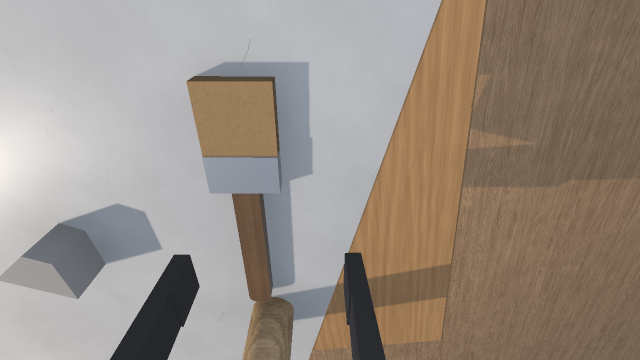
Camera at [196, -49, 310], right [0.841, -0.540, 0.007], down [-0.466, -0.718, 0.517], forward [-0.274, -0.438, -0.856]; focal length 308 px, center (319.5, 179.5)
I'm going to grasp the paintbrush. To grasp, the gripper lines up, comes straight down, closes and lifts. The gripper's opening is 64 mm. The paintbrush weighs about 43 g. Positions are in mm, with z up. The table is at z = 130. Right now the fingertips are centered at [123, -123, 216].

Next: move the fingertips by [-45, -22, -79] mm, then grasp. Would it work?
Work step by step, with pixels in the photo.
Open fingertips: [208, 228] and [297, 228]
Their height above the table: 8 mm
Way in: clear.
The fingers overlap it by 4 mm from their tips.
Width at the pads: 17 mm
Once gripped, the pads press on it head-on.
Weight: about 43 g
Center of mass: [247, 188], 33 mm horizontally from the middle of where it's gripped
The pads can hold that.
Answer: Yes

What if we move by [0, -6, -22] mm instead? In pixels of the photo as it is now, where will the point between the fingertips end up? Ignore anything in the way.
[282, 243]

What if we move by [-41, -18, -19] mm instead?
[235, 291]

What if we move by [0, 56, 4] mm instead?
[167, 181]
